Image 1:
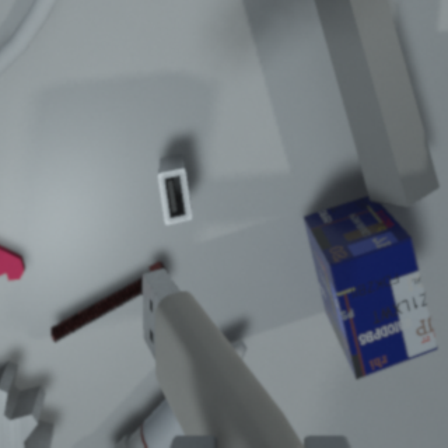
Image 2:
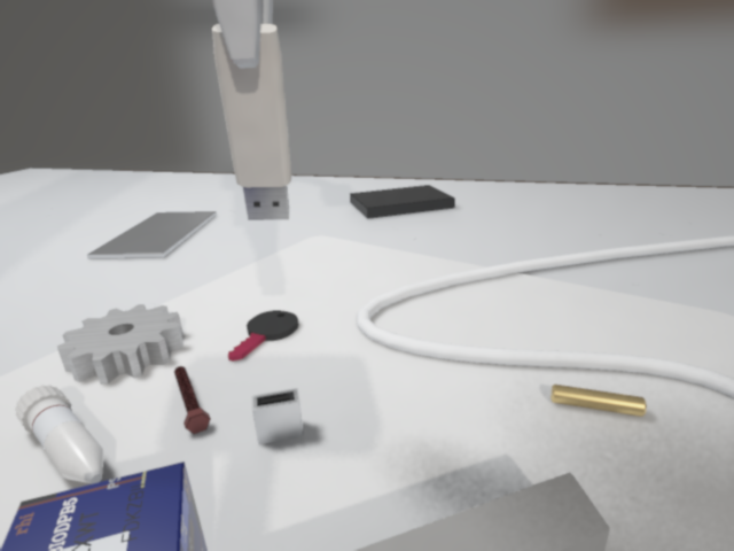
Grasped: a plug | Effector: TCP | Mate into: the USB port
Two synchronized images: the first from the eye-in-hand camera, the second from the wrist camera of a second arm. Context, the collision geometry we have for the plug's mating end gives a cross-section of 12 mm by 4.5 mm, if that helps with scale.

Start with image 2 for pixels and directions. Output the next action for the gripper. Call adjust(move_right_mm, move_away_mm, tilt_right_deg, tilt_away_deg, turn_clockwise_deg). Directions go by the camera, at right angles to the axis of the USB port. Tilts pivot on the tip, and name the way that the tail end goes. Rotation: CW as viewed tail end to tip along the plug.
adjust(-5.6, -4.0, 0, 19, -8)
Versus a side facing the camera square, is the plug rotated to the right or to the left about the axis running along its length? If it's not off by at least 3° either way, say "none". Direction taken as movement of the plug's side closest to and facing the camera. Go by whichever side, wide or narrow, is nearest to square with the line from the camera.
left
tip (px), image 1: (153, 302)
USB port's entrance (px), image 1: (175, 196)
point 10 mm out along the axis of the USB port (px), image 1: (175, 210)
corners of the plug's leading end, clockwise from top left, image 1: (142, 273), (164, 267), (165, 331), (142, 338)
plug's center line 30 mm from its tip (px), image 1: (215, 401)
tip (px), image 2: (269, 216)
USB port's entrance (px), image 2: (275, 398)
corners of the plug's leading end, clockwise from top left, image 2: (249, 212), (289, 211), (289, 220), (247, 221)
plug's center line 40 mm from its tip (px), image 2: (251, 77)
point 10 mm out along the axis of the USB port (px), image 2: (272, 374)
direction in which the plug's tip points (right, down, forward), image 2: [-0.04, 0.73, 0.68]
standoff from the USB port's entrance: 62 mm
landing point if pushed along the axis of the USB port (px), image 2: (291, 389)
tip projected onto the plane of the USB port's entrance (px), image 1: (159, 181)
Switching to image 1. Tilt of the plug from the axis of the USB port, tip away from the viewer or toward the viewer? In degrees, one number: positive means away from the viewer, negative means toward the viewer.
3
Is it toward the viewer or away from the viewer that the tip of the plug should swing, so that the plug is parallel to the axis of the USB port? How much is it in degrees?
toward, 3°
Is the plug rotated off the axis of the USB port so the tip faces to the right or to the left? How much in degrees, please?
left, 19°
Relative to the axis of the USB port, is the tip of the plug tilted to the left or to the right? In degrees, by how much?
left, 19°
